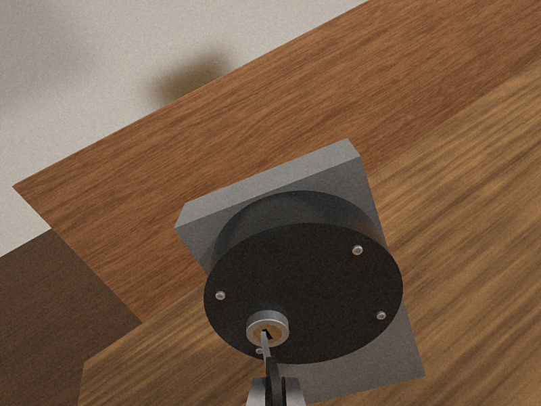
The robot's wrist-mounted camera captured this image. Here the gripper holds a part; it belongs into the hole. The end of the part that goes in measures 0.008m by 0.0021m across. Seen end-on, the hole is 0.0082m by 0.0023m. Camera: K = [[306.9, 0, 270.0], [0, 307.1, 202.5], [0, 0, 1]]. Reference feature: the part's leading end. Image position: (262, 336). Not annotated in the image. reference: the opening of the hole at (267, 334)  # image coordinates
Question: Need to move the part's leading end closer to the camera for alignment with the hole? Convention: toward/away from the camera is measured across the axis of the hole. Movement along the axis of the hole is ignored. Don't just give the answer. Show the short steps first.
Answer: Tip at (262, 336), hole at (267, 334)
Gap along the axis ≈ 3.0 mm
Pushed straight in, it lands at (262, 330)
Its miss has a component of 3.8 px closer to the camera
Scale that way ≈ 1.37 px/mm
Offset = 3.8 / 1.37 = 2.8 mm
Final answer: No
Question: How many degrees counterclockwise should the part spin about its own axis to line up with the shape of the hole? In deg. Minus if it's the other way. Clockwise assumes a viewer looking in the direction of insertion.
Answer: 23
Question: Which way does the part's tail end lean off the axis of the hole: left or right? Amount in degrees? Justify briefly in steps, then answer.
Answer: Tip at (262, 336)
30 mm back along its center line: (271, 380)
If it were straight, that would be at (262, 404)
The difference has a component of 8.9 px right
At about 2.65 px/mm, that's 8.9 / 2.65 = 3.4 mm
Its tail end leans asin(3.4 / 30) = 7° that way, so its tip points left
Final answer: Right, 7 deg
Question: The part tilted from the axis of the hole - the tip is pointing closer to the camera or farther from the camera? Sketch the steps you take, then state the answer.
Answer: If it were straight, the part would be seen about 54° from end-on
It's seen about 31° from end-on
Its tail end leans 54 - 31 = 23° closer to the camera, so its tip points farther from the camera
Final answer: Farther
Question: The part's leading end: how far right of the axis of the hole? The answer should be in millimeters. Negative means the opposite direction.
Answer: -2.2
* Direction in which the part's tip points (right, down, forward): [-0.13, -0.12, 0.98]
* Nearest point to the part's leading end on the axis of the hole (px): (267, 339)
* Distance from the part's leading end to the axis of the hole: 3.6 mm
